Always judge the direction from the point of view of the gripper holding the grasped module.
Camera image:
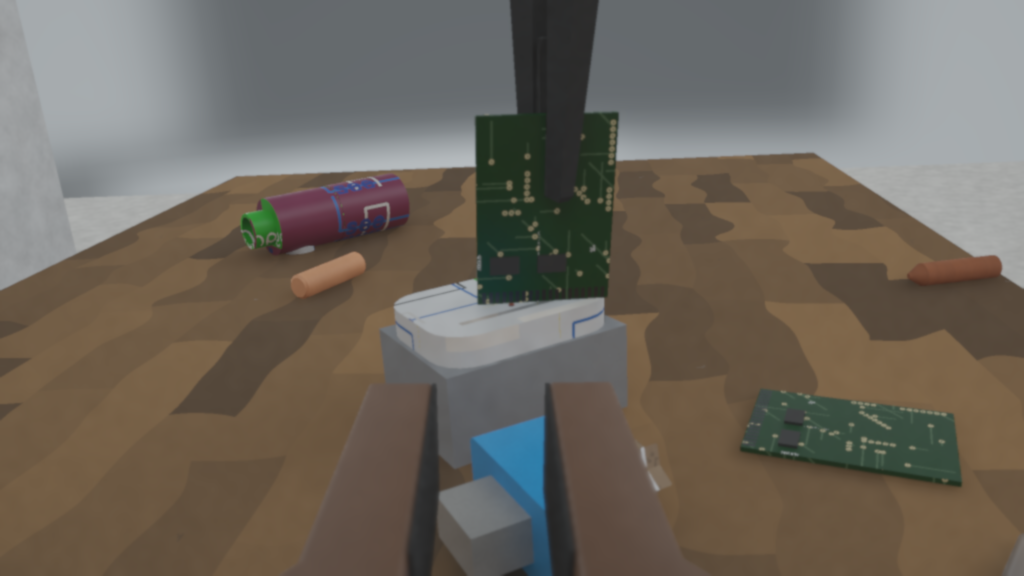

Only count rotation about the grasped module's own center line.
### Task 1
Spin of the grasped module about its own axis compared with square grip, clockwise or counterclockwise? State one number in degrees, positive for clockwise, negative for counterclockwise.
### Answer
23
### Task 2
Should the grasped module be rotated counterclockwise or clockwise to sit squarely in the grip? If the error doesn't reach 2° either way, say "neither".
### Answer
counterclockwise
